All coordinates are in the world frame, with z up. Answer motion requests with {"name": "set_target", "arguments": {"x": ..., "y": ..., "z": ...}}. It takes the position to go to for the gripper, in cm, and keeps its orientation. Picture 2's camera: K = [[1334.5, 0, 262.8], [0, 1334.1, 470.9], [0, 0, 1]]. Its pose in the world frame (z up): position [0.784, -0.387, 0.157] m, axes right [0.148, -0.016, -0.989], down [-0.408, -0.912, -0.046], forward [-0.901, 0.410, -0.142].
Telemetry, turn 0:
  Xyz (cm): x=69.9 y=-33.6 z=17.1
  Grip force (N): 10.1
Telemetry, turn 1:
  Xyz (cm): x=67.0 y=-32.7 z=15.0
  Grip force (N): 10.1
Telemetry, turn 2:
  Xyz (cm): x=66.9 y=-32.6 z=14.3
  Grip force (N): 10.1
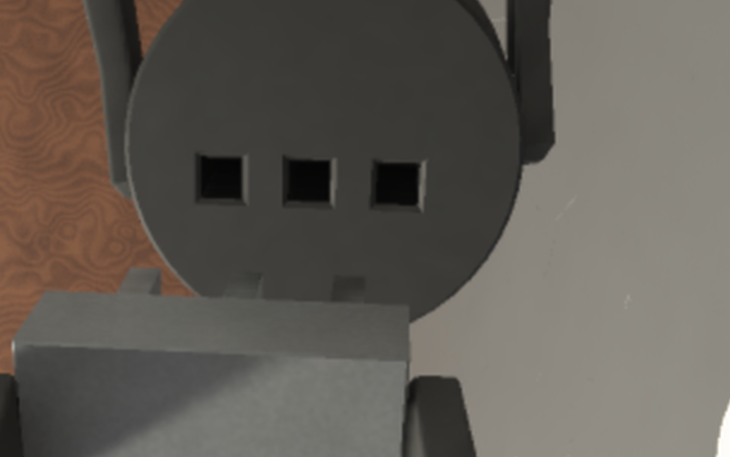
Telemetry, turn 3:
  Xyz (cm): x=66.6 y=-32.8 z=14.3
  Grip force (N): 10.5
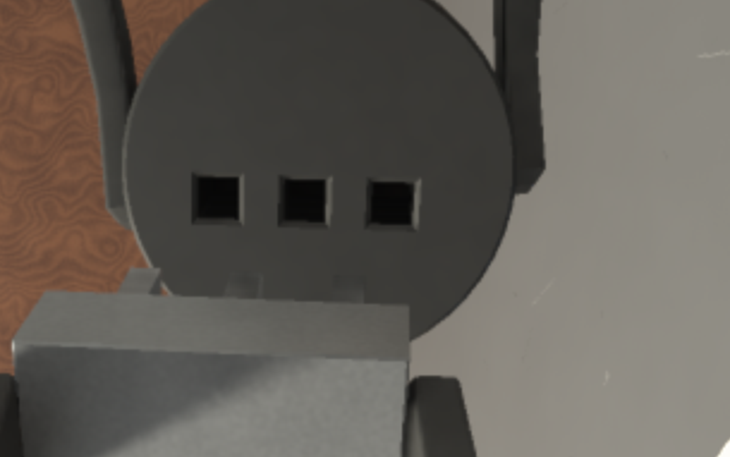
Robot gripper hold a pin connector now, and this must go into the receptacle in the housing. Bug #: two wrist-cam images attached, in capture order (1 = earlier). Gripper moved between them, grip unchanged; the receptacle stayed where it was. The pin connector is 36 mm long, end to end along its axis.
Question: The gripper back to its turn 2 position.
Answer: {"name": "set_target", "arguments": {"x": 66.9, "y": -32.6, "z": 14.3}}
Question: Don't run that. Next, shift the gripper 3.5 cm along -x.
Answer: {"name": "set_target", "arguments": {"x": 63.1, "y": -32.8, "z": 14.3}}
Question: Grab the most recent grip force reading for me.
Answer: 10.5 N
